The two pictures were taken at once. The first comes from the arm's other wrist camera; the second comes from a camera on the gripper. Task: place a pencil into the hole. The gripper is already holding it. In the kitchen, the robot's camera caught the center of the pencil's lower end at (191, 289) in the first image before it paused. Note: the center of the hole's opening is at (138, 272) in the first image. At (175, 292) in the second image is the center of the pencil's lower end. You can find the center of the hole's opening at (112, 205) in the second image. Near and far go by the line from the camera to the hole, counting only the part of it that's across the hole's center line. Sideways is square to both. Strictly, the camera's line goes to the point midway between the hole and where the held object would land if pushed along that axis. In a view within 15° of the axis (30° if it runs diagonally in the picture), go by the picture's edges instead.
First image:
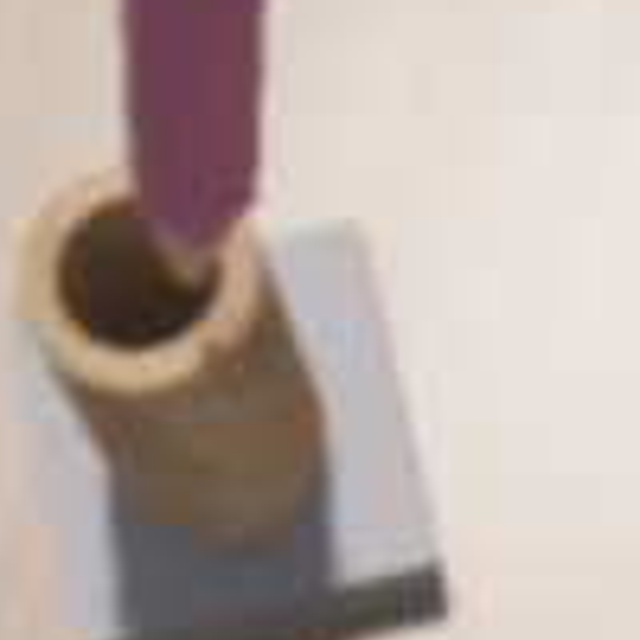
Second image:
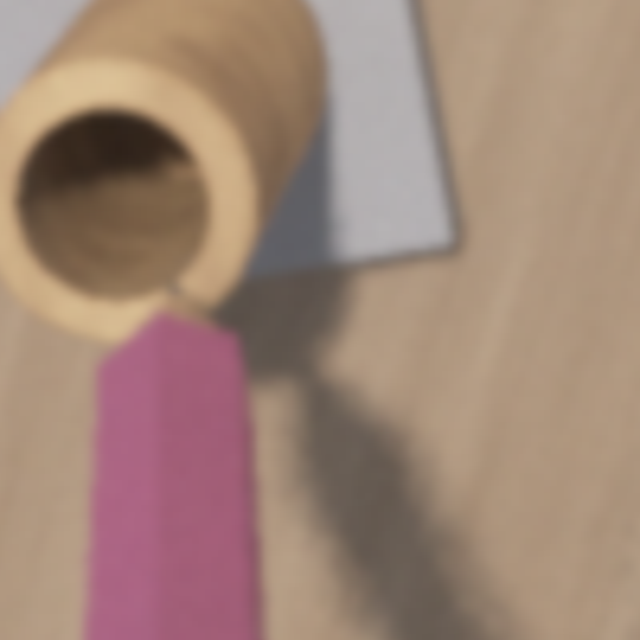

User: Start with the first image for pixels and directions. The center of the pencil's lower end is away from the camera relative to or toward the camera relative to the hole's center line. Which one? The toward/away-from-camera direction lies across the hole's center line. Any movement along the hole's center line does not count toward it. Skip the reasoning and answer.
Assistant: toward
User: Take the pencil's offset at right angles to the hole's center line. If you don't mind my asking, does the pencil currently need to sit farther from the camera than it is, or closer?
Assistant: farther
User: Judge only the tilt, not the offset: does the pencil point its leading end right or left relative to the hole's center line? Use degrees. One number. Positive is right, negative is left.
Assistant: -8.4
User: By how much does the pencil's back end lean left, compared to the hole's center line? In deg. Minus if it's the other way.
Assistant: -8.4
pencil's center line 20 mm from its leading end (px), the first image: (191, 167)
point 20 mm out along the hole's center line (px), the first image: (81, 154)
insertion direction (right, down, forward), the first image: [0.16, 0.30, 0.94]
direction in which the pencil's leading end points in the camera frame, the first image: [0.00, 0.31, 0.95]
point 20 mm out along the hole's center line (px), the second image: (46, 306)
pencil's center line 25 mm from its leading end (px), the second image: (176, 432)
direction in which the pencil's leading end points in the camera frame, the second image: [-0.02, -0.44, 0.90]
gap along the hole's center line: 5.0 mm
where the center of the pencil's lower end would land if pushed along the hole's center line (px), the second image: (189, 267)
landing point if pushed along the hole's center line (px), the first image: (204, 317)
